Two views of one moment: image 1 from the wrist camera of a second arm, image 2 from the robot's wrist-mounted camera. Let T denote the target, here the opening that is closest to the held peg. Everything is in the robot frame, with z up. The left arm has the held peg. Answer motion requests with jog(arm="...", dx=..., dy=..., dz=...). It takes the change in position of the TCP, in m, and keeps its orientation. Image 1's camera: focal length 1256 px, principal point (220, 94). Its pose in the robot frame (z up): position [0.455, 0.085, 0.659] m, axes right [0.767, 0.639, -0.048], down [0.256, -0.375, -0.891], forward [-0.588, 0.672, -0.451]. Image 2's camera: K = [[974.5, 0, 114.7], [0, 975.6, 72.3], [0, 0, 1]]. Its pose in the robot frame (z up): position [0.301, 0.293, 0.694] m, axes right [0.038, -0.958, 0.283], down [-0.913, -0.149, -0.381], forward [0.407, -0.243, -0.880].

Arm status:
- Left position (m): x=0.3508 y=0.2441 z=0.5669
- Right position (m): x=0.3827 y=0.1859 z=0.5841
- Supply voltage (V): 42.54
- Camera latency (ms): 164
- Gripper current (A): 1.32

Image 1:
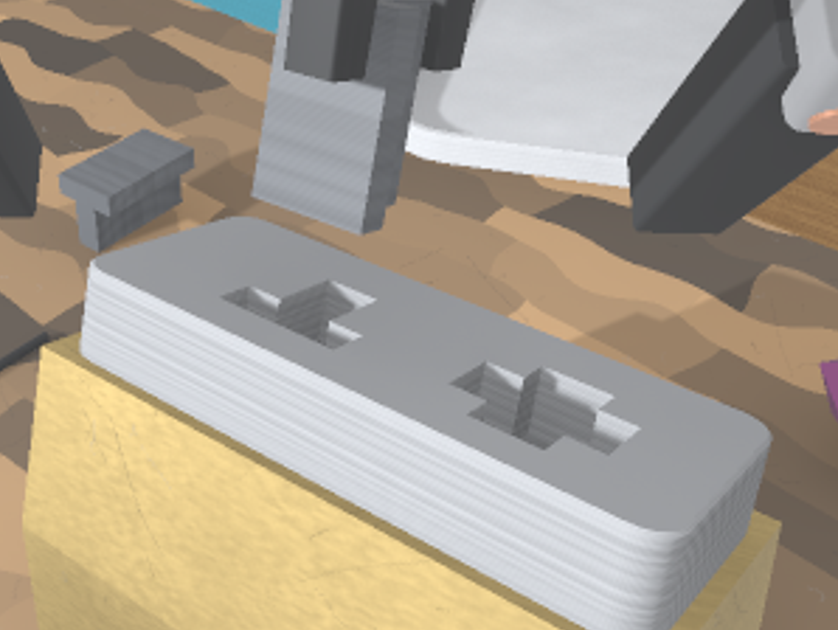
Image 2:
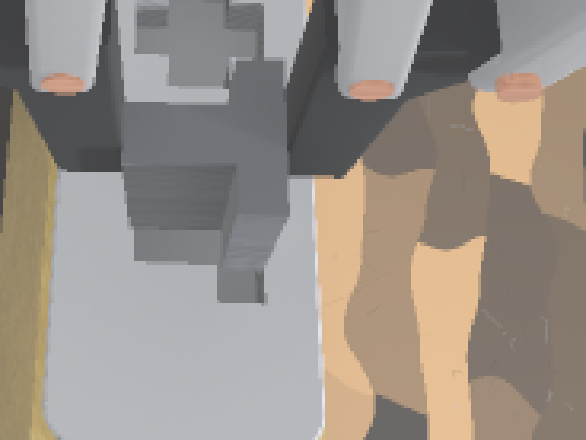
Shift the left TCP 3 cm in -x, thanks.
jog(arm="left", dx=-0.0300, dy=0.0000, dz=0.0000)
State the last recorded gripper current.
1.32 A
